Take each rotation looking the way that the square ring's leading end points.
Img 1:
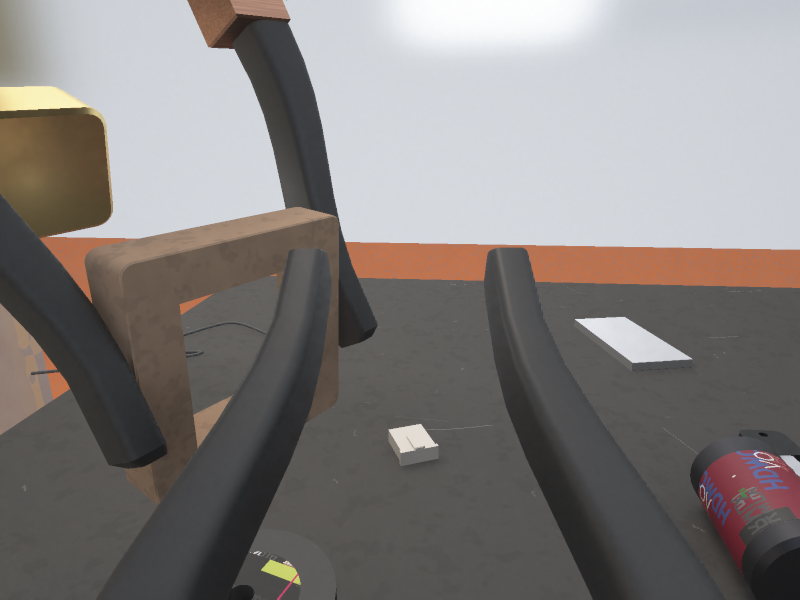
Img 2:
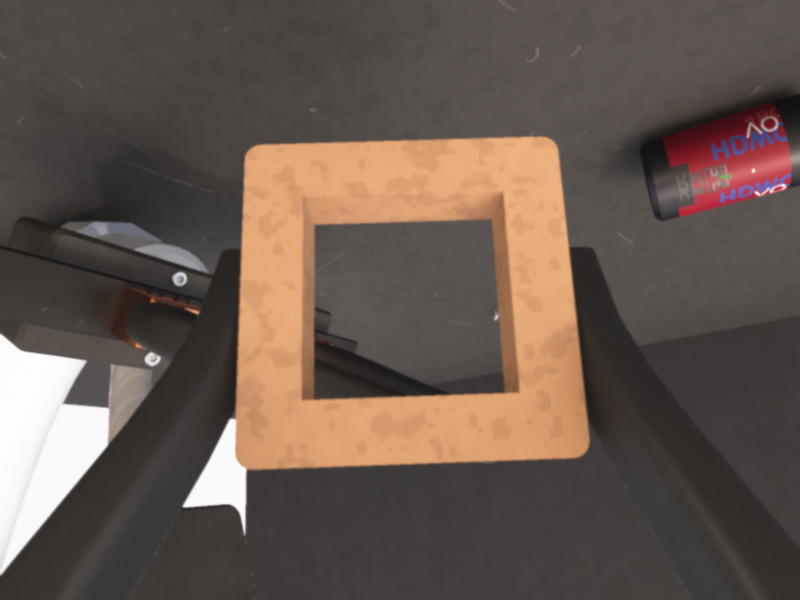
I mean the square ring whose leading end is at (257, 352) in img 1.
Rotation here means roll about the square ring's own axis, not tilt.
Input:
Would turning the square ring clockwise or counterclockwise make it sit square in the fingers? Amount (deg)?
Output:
clockwise, 2 deg
